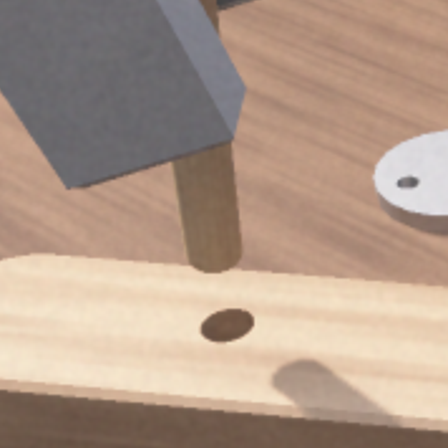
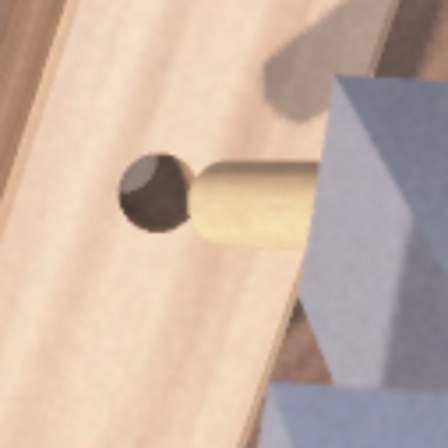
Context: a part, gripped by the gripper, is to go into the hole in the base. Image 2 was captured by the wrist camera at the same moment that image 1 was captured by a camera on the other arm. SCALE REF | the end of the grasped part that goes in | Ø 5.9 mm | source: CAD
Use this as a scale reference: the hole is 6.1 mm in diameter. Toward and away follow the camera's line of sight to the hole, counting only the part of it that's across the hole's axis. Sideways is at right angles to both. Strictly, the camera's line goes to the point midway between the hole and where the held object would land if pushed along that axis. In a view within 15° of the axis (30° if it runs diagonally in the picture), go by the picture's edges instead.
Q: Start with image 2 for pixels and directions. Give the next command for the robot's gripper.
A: Swing the part's back end 17 degrees left and 8 degrees toward the bottom of the picture, pivoting on its leading end. Move the part 2.6 mm left and 1.1 mm toward the bottom of the picture. Then guide it straight in.
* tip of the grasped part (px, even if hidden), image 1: [214, 253]
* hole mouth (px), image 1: [227, 325]
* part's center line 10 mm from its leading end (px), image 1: [206, 193]
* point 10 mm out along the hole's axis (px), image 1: [209, 254]
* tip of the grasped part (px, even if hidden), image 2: [223, 203]
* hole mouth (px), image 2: [158, 193]
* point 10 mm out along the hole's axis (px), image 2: [180, 214]
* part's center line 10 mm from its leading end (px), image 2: [295, 205]
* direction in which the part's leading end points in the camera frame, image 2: [-0.29, 0.01, 0.96]
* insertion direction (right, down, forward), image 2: [0.00, -0.13, 0.99]
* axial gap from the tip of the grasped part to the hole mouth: 11.8 mm
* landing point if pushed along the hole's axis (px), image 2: [193, 178]
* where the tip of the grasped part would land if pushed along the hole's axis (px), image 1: [236, 338]
